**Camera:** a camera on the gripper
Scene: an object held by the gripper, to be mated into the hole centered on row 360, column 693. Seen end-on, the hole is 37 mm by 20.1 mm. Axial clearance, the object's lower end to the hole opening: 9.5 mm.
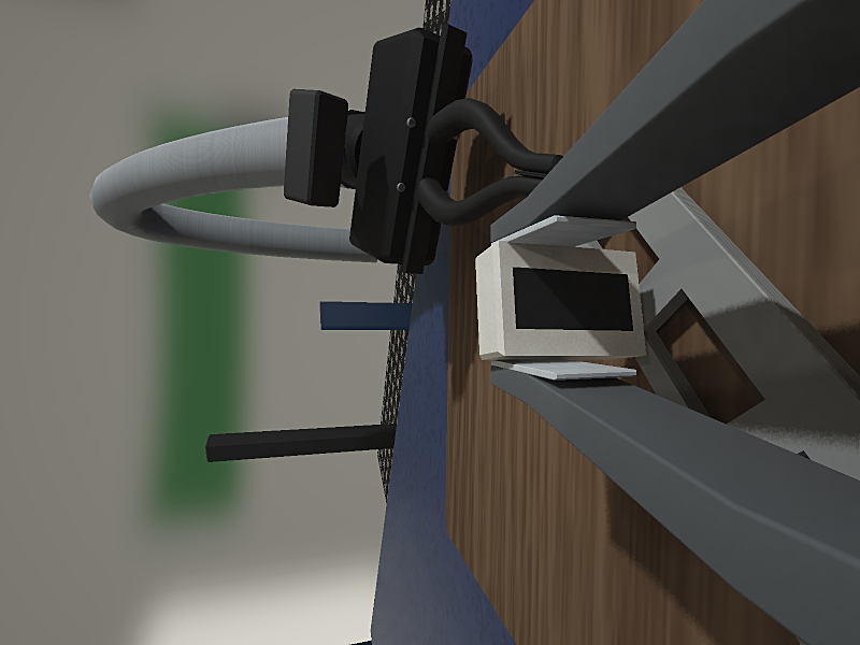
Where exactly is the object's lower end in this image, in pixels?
[626, 307]
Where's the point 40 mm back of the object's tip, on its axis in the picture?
[511, 303]
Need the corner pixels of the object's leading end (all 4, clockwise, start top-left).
[609, 268], [636, 257], [645, 351], [617, 354]
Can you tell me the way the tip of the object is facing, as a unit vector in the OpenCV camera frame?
[0.96, 0.02, 0.29]
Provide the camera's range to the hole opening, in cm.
14.1 cm
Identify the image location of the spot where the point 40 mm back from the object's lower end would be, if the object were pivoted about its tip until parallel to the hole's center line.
[510, 305]
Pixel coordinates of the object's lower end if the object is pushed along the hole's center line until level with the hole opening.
[651, 308]
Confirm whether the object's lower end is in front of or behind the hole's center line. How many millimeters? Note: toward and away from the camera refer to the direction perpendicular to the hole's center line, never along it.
behind, 15 mm
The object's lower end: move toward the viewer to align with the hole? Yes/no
yes
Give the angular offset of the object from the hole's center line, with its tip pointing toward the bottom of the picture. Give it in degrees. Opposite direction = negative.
1
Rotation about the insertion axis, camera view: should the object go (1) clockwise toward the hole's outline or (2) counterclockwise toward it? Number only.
2
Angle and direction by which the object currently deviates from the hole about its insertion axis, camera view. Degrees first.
31° clockwise
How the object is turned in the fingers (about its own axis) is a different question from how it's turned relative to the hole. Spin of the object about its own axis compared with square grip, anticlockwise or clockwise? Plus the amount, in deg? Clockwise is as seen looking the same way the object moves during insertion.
anticlockwise, 9°
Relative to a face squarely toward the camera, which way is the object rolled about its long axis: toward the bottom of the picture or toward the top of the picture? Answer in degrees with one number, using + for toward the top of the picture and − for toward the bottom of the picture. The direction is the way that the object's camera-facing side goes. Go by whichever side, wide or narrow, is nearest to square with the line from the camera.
12
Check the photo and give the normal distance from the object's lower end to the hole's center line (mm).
22 mm
